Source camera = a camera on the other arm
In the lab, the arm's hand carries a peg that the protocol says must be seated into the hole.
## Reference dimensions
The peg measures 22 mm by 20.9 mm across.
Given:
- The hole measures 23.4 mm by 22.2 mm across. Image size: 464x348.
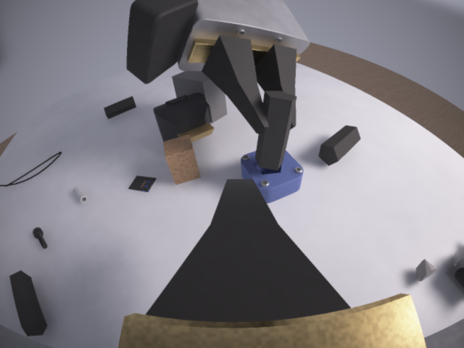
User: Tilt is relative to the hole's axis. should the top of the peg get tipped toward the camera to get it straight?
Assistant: yes
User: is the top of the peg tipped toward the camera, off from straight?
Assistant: no
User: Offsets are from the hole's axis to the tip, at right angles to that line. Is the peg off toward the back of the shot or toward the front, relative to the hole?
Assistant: Toward the front
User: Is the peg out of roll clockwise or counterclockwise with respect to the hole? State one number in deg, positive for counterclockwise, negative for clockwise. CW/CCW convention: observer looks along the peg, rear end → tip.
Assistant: -14.6
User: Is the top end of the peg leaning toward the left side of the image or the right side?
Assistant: Right side
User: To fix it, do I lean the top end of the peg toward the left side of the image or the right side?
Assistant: Left side
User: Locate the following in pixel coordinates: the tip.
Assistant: (268, 162)
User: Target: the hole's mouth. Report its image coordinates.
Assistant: (269, 165)
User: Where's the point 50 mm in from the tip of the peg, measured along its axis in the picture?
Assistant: (280, 98)
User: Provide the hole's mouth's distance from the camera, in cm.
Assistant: 17.2 cm
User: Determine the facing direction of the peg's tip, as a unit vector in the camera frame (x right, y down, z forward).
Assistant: [-0.07, 0.80, 0.60]
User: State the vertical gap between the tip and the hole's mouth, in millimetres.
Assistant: 6.5 mm
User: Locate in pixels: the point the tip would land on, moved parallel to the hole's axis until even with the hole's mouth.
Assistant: (268, 168)
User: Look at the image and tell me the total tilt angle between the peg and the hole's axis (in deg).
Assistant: 11.5°
